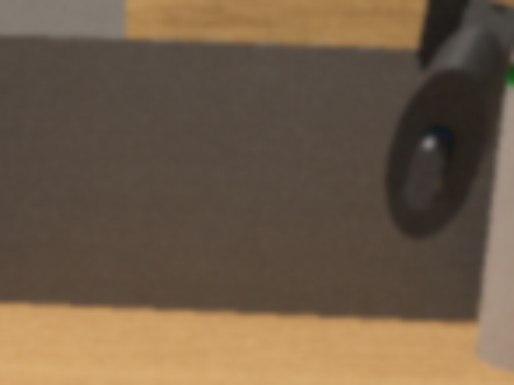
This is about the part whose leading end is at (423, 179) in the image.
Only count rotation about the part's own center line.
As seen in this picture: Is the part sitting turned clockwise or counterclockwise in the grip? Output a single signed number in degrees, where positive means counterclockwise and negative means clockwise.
-6

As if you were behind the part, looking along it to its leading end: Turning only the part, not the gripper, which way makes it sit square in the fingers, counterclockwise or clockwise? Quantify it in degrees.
Clockwise, 6 degrees

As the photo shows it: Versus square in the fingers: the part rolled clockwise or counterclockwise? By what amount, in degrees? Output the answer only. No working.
Clockwise, 6 degrees
